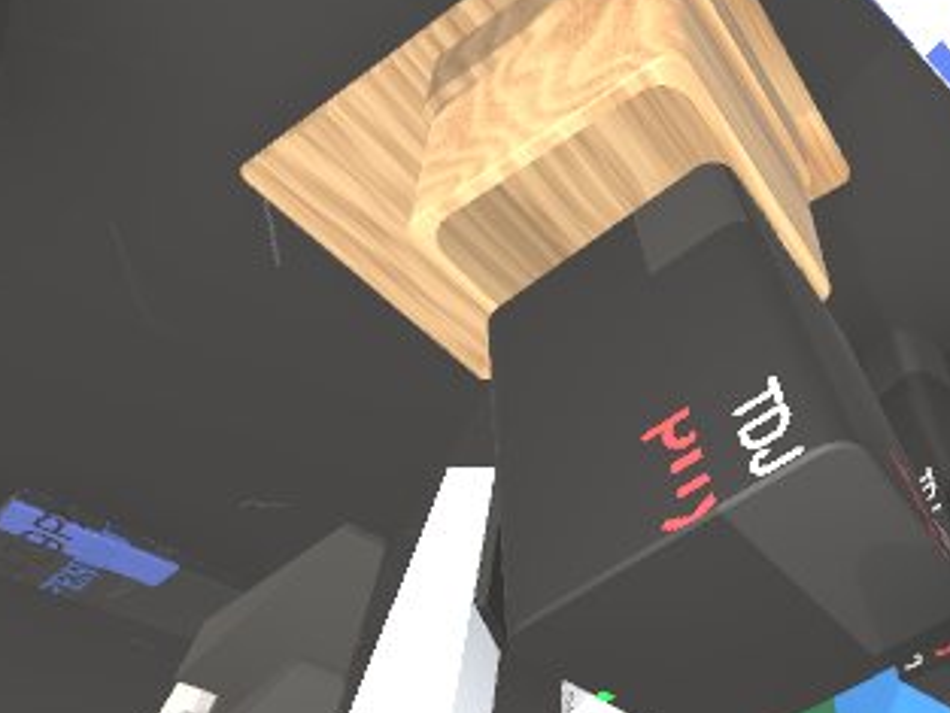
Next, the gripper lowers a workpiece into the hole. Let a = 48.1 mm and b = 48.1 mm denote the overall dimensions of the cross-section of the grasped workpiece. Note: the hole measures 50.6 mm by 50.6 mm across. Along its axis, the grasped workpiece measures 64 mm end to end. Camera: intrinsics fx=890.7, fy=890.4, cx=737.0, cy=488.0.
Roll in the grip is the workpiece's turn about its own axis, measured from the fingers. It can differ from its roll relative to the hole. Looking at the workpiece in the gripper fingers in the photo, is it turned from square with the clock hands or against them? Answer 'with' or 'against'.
against
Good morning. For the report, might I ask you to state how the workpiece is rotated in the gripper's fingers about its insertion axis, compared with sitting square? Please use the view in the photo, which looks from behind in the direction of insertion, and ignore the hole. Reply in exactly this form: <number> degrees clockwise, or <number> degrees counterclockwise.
29.4 degrees counterclockwise
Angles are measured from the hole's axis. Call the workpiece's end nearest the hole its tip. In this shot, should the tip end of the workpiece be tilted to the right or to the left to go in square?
It should be tilted to the right.
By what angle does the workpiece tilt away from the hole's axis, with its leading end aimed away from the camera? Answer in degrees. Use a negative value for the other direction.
4.2
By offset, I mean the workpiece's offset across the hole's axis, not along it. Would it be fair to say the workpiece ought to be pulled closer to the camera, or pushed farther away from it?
pulled
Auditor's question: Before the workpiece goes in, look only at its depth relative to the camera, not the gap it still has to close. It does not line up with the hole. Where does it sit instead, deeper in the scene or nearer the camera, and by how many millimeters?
Deeper in the scene, 6 mm
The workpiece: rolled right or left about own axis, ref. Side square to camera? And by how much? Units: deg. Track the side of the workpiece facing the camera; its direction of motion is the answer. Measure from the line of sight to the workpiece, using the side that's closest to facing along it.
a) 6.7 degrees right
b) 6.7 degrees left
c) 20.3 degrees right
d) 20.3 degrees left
d
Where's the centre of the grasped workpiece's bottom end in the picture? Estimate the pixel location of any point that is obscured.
(676, 334)
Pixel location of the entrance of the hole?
(631, 265)
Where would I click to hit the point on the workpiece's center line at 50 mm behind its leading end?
(741, 548)
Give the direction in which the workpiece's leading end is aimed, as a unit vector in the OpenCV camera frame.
[-0.22, -0.71, 0.67]
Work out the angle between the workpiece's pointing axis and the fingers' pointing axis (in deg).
12.5 degrees
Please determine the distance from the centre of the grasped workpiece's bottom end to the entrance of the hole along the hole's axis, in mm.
12 mm
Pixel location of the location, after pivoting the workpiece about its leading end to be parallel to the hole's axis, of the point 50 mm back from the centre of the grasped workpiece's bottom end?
(697, 569)
